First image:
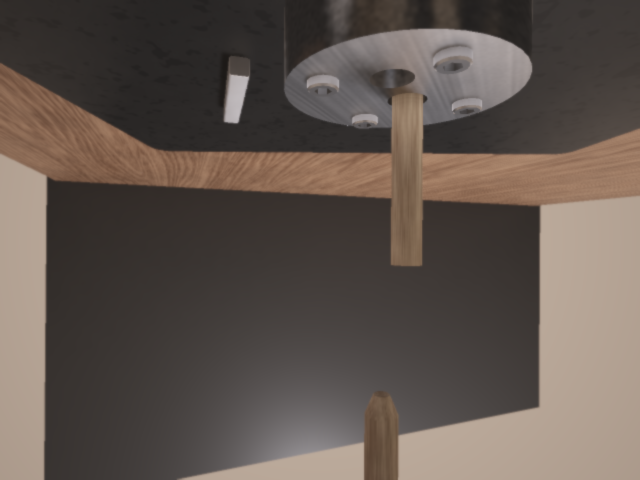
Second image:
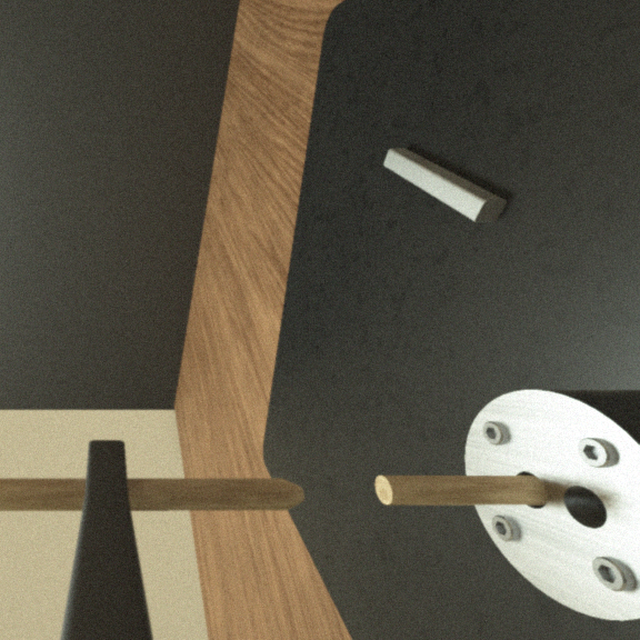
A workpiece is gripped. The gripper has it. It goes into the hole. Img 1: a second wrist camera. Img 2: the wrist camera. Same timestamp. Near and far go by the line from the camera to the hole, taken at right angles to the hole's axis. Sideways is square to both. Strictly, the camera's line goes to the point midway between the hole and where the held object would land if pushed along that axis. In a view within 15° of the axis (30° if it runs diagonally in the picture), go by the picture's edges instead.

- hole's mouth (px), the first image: [392, 79]
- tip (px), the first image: [381, 394]
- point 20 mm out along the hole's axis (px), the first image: [391, 174]
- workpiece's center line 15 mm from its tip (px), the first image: [381, 464]
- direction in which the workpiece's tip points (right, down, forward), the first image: [0.01, -1.00, 0.01]
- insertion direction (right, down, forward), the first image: [0.01, -1.00, 0.00]
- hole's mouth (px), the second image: [584, 506]
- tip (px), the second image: [300, 494]
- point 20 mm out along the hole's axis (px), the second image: [500, 506]
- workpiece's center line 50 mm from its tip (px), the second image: [96, 494]
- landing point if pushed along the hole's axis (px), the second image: [575, 494]
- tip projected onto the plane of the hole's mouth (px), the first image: [383, 84]
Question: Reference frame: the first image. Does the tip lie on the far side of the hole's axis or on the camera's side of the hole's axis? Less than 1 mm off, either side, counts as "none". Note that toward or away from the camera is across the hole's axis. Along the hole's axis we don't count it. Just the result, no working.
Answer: far side
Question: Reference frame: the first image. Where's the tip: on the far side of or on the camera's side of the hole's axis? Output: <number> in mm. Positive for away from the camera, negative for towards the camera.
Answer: 2.4
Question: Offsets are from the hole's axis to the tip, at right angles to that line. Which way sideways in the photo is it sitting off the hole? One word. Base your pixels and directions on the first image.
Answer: left
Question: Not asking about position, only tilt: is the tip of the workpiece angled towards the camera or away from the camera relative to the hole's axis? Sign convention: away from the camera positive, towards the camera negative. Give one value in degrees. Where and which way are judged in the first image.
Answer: 0
